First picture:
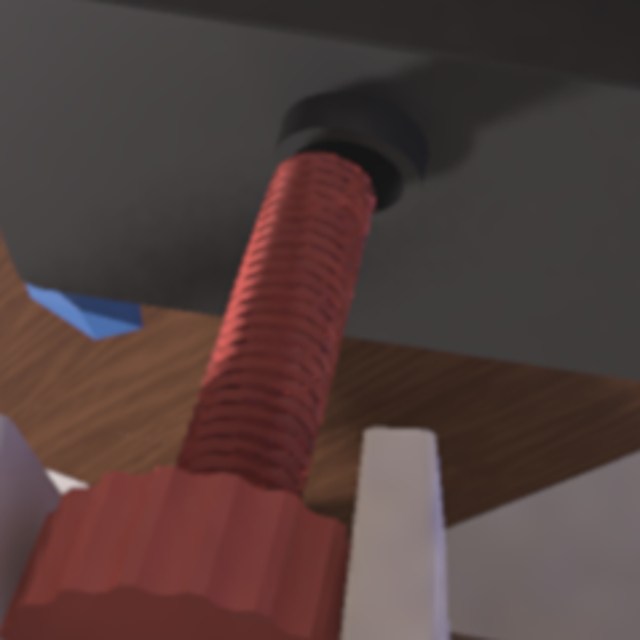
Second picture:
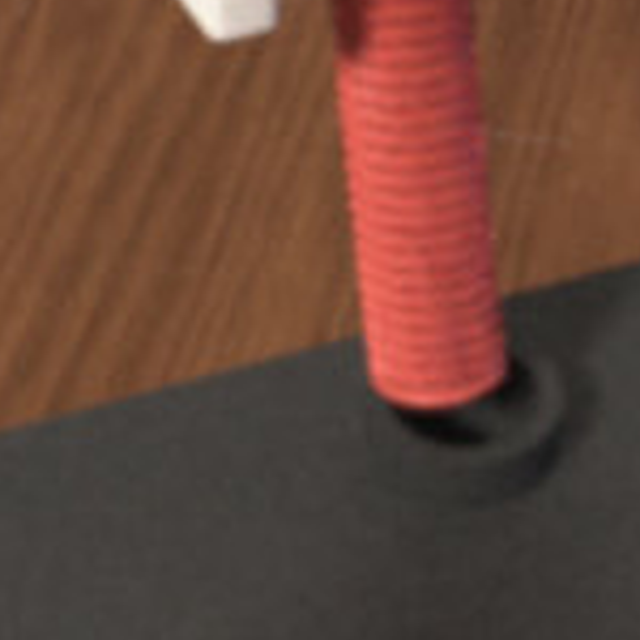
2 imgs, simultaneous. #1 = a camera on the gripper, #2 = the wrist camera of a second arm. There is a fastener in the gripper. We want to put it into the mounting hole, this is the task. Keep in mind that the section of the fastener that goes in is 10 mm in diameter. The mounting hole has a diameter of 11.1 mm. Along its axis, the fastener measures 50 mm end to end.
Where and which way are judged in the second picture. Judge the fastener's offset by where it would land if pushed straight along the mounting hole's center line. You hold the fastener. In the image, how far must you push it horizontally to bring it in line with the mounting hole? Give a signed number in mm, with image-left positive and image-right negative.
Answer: -1.9 mm
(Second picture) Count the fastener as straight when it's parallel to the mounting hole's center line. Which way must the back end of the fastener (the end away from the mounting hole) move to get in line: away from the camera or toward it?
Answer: Toward it
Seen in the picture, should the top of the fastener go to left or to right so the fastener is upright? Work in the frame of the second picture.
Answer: right
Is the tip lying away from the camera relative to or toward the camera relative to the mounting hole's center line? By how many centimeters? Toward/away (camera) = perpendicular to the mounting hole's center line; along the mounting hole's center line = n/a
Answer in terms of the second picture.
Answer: 0.01 cm away
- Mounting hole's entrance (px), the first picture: (347, 178)
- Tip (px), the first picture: (324, 190)
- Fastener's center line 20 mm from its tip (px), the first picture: (278, 346)
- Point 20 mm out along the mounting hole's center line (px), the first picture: (305, 355)
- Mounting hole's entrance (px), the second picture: (464, 394)
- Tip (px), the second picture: (438, 370)
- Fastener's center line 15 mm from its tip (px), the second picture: (420, 191)
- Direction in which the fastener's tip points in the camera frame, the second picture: [0.08, 0.84, 0.54]
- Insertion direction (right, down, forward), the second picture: [0.01, 0.73, 0.68]
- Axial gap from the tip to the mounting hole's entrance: 0.24 cm
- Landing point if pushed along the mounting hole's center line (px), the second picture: (438, 394)
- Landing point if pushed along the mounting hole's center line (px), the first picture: (329, 171)
